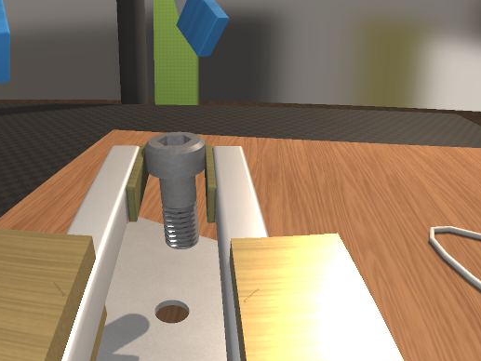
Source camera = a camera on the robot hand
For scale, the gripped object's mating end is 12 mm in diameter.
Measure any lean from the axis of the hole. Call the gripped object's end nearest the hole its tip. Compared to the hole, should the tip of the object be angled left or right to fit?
Left.

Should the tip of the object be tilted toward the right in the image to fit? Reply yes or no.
no

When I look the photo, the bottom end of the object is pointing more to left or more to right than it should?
right

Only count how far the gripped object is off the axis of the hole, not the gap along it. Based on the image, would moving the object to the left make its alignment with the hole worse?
No

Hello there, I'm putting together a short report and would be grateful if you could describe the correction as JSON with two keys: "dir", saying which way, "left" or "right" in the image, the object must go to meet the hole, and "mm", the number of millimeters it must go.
{"dir": "left", "mm": 4}

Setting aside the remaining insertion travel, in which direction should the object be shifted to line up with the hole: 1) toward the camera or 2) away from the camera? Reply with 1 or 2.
1

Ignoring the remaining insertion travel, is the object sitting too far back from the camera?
Yes.
